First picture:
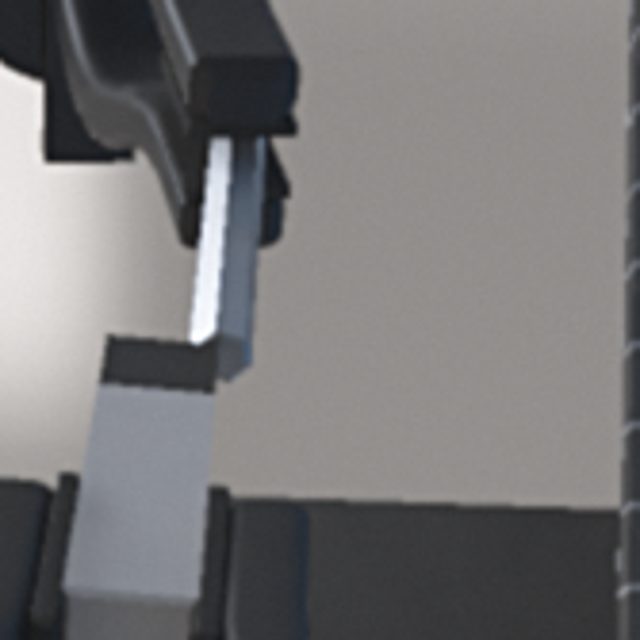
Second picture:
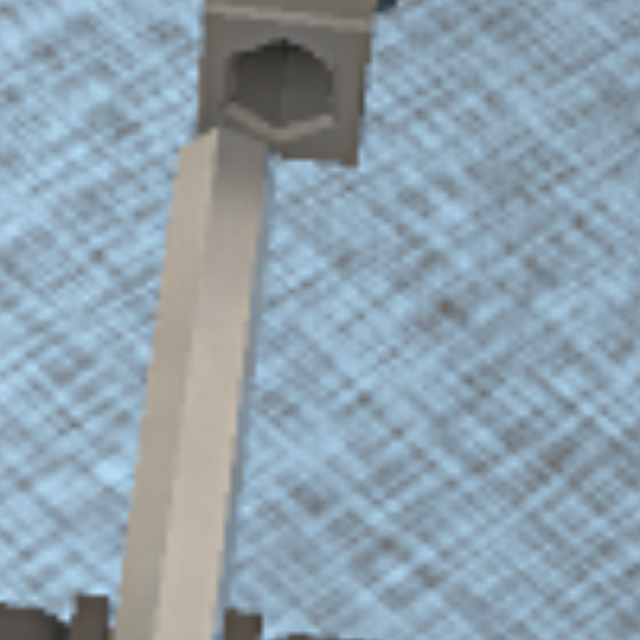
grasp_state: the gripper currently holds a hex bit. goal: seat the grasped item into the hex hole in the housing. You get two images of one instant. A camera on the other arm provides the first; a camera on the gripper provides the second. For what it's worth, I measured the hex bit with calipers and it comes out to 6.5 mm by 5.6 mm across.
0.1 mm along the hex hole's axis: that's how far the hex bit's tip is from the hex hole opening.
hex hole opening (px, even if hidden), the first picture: (160, 379)
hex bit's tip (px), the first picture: (221, 359)
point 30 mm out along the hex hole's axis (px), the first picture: (179, 231)
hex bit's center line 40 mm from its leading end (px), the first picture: (236, 170)
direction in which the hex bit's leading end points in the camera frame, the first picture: [-0.04, 0.68, -0.74]
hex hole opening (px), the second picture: (281, 91)
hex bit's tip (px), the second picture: (227, 162)
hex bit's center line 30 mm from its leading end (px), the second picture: (183, 526)
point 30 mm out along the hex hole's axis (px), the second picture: (241, 459)
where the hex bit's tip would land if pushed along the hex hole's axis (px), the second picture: (228, 160)
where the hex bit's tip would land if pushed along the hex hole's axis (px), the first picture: (221, 360)
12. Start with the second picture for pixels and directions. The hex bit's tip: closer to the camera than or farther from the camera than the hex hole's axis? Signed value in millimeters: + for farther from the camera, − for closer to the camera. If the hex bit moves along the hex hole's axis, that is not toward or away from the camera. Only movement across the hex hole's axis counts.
6
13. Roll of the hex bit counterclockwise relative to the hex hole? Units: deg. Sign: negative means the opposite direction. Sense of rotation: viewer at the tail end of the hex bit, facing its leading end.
12
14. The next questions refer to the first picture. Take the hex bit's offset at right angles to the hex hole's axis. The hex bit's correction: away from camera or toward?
Away from the camera.
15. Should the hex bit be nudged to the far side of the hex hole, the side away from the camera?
Yes
